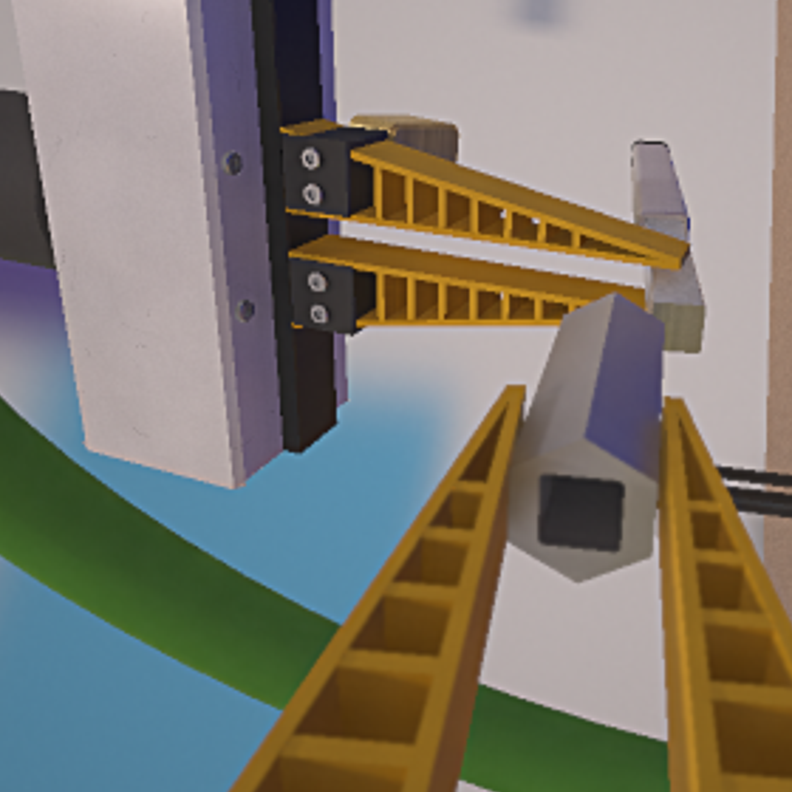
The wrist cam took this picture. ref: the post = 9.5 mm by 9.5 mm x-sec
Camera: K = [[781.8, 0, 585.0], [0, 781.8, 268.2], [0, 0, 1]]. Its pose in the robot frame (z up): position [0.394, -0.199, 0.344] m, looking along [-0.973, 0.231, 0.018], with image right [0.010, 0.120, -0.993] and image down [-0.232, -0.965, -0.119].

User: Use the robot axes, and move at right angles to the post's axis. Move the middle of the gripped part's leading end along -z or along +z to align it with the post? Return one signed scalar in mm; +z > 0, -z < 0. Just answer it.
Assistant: -11.4
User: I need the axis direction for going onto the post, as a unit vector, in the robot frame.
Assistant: [-0.84, 0.54, 0.01]
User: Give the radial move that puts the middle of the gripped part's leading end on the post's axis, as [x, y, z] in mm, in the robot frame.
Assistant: [0.8, 1.5, -11.4]
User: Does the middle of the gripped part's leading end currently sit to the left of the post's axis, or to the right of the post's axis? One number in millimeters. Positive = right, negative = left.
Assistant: -11.6
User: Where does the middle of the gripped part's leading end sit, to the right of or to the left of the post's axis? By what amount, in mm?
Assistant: 11.6 mm left
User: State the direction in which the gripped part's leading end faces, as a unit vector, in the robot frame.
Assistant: [-0.84, 0.54, -0.06]
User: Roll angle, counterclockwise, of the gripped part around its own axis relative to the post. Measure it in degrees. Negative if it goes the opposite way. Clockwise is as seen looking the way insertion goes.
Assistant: 1.4
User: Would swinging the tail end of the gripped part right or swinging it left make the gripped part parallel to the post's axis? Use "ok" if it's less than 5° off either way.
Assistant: ok
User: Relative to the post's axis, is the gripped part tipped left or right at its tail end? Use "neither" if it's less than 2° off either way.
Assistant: left
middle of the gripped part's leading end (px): (612, 345)
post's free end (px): (677, 328)
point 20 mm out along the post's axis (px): (685, 379)
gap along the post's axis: 6.9 mm
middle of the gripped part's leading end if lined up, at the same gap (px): (679, 344)
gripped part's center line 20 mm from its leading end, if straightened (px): (610, 401)
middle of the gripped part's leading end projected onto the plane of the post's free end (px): (613, 329)
